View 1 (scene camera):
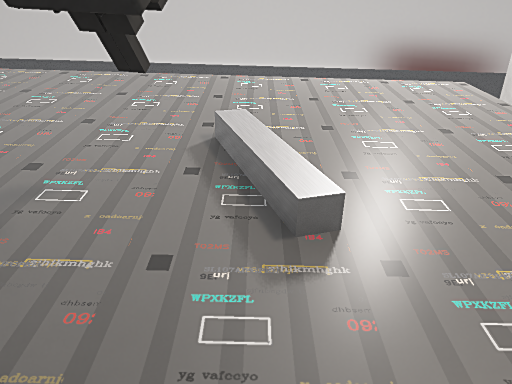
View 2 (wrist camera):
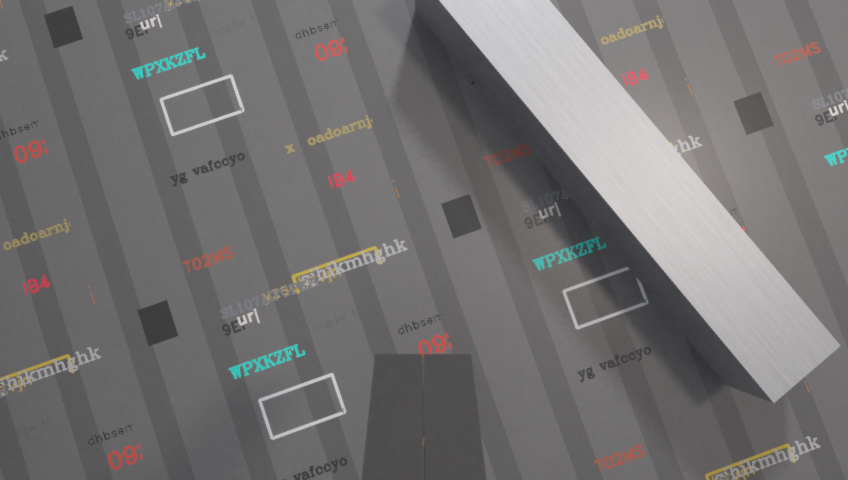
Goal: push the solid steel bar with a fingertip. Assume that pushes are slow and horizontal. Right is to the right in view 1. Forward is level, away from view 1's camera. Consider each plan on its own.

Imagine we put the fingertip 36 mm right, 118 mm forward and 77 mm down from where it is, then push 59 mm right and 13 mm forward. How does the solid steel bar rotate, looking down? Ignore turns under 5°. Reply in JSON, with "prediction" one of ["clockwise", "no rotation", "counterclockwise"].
{"prediction": "clockwise"}

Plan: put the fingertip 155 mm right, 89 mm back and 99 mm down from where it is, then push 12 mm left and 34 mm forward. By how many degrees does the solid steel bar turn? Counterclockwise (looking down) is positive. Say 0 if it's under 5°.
0
